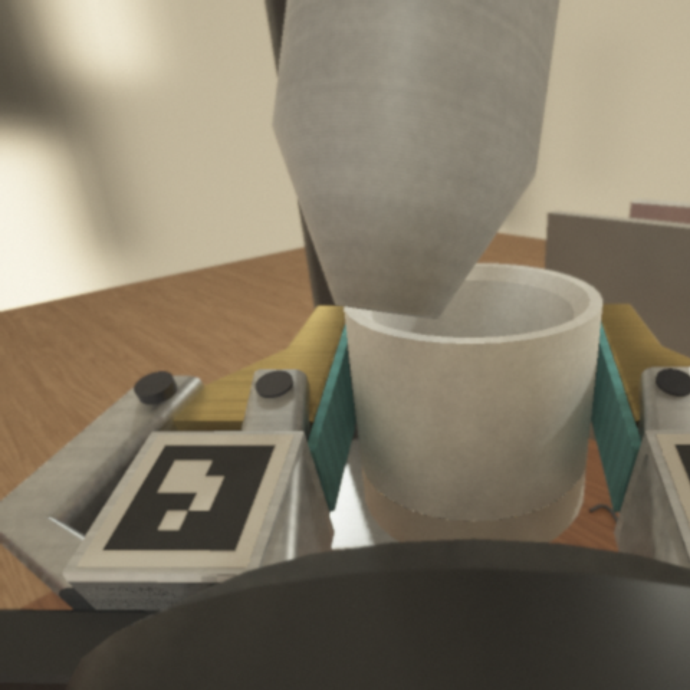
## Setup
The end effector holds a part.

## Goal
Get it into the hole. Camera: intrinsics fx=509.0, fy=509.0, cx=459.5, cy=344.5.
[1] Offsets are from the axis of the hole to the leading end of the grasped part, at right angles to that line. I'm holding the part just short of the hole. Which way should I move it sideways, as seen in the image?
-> Right.
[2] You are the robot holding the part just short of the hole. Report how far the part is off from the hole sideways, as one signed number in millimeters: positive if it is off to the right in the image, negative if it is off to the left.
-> -10.4 mm
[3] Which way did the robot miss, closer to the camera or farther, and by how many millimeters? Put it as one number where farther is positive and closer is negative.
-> -19.1 mm
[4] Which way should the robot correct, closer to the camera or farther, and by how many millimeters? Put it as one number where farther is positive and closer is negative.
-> +19.1 mm
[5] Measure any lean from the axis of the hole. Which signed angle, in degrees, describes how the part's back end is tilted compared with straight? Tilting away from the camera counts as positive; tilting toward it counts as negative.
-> +21°
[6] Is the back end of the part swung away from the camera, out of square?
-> Yes
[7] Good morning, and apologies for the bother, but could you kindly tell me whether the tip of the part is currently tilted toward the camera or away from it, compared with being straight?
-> Toward
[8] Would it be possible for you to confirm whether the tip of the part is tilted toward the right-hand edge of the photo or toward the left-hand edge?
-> It is tilted toward the left-hand edge.
